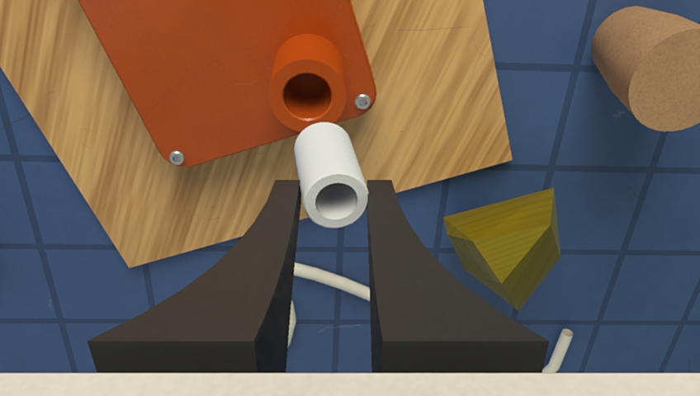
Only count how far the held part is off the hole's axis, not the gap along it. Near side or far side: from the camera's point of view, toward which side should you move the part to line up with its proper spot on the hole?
Far side
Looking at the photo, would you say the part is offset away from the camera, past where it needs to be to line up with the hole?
No
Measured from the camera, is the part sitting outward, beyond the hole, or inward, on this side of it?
Inward
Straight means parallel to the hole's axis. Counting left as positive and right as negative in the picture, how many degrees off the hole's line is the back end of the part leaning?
-6°
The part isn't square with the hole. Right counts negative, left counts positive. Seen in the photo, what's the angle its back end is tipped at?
-6°
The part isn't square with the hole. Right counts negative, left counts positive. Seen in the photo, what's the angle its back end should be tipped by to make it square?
6°
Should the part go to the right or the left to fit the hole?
It should go to the left.
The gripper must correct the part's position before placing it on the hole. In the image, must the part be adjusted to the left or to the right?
To the left
